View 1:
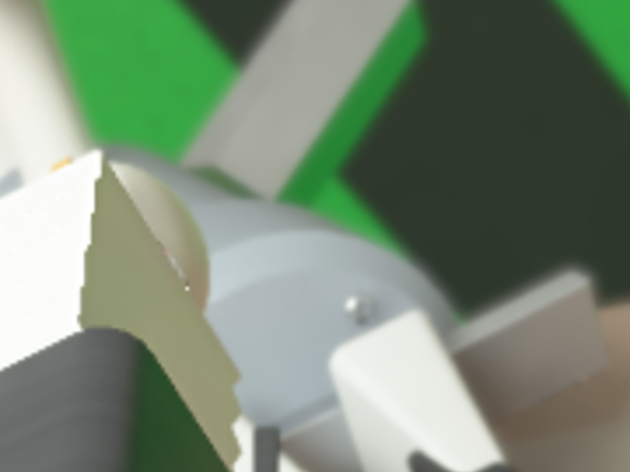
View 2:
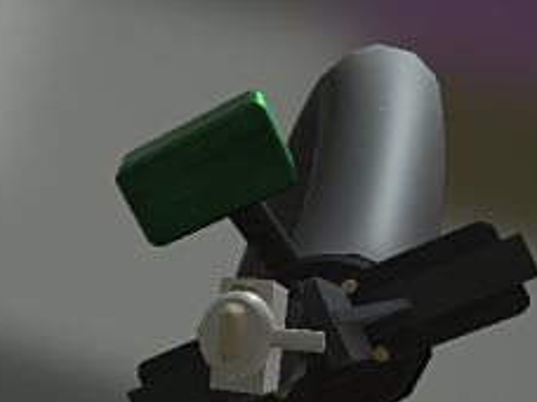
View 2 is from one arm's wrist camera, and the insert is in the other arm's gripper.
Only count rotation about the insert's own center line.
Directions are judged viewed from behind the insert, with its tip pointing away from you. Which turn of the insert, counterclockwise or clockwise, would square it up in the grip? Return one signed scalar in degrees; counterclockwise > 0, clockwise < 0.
-28.6
